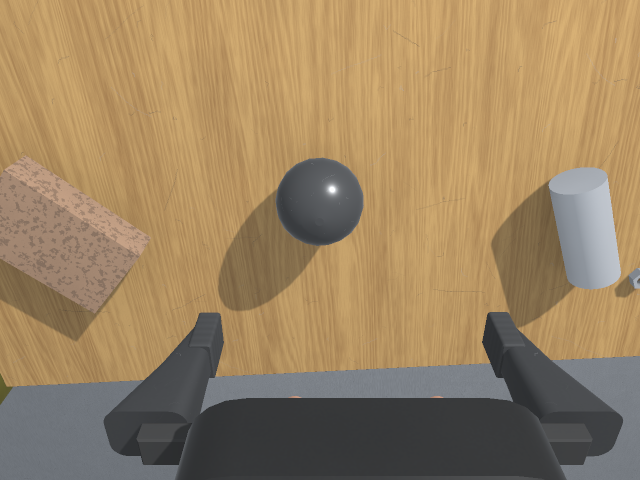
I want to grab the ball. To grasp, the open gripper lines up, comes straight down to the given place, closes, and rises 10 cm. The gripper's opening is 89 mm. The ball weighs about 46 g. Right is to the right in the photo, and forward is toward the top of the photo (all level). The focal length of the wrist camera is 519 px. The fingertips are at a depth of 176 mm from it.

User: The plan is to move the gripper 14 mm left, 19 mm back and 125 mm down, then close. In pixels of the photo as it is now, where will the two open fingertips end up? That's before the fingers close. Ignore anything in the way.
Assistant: (237, 216) and (394, 215)

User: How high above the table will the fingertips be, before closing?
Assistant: 46 mm

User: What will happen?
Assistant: It slips out of the fingers as they lift.

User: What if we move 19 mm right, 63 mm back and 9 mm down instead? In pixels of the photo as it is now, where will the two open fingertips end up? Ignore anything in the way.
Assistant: (285, 435) and (500, 435)

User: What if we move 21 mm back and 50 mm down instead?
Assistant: (246, 294) and (446, 294)
